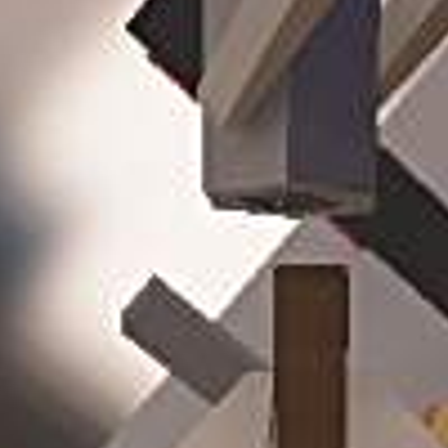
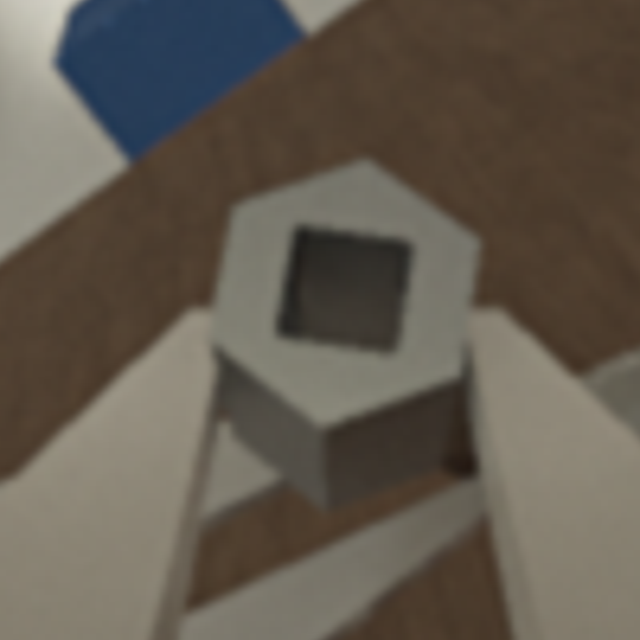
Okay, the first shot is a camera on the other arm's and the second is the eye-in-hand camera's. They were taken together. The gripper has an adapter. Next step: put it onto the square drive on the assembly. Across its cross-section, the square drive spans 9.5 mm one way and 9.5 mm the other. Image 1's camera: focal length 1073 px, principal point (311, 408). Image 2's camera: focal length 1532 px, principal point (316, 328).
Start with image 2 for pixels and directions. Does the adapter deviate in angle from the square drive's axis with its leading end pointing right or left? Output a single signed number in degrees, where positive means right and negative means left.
-18
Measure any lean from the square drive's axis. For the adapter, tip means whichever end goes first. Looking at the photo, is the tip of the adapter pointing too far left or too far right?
It's pointing too far left.
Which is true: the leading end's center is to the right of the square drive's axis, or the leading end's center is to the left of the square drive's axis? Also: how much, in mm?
Left, 8.1 mm
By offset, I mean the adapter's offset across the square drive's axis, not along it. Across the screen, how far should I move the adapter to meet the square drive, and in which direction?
8.1 mm to the right
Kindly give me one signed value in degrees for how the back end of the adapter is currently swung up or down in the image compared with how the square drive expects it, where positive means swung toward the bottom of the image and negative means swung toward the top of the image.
-6°
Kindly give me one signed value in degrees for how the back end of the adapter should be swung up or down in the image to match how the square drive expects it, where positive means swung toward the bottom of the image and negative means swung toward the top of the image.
+6°
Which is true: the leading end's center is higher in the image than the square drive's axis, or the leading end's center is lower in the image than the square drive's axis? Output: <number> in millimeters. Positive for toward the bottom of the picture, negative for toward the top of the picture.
0.8
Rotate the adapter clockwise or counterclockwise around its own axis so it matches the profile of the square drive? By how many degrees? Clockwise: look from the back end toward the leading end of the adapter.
Counterclockwise, 31°
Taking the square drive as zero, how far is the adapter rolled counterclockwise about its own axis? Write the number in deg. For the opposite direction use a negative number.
-31
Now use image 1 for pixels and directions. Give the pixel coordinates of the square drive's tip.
(311, 271)
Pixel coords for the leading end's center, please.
(290, 202)
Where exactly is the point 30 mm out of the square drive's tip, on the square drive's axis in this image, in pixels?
(311, 22)
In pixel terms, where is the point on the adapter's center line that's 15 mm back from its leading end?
(292, 76)
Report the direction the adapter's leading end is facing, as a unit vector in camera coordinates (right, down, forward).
[-0.02, 1.00, 0.00]
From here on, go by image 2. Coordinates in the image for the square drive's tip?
(452, 403)
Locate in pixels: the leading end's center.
(345, 398)
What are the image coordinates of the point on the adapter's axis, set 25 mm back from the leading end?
(345, 303)
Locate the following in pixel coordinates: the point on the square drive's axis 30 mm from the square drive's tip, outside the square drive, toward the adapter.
(363, 336)
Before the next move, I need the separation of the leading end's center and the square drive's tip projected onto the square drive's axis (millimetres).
9.9 mm
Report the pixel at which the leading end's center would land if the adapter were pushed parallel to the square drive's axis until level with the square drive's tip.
(375, 416)
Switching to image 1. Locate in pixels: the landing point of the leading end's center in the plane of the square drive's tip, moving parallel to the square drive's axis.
(290, 284)
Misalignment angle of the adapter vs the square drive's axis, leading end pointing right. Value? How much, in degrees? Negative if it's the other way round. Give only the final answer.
-1
